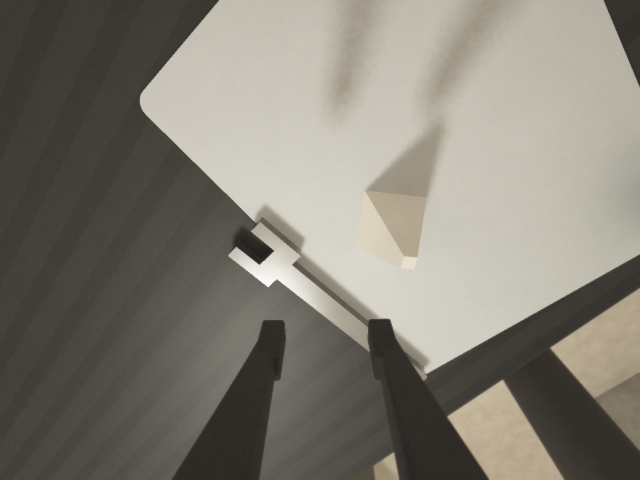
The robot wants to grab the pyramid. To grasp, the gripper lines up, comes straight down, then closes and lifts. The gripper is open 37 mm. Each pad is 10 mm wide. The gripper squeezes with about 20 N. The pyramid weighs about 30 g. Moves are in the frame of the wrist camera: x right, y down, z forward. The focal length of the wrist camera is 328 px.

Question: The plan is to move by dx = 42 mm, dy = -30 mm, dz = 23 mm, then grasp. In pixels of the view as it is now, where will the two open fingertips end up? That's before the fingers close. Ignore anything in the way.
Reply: (370, 260) and (441, 259)

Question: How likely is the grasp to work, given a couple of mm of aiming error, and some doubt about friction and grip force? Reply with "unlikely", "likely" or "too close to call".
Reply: likely

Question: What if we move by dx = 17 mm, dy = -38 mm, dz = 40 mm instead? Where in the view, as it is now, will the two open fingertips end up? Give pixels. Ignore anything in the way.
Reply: (321, 244) and (386, 243)

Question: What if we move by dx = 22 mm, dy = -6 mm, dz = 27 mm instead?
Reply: (332, 305) and (401, 304)

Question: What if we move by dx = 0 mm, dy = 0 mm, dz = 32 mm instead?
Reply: (291, 314) and (359, 313)

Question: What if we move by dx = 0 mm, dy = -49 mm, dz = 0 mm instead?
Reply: (285, 221) and (367, 220)

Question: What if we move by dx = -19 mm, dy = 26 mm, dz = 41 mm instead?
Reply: (259, 355) and (323, 354)

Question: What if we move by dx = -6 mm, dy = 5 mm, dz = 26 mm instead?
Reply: (279, 325) and (349, 325)

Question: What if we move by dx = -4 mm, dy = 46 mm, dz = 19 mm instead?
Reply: (281, 409) and (354, 409)
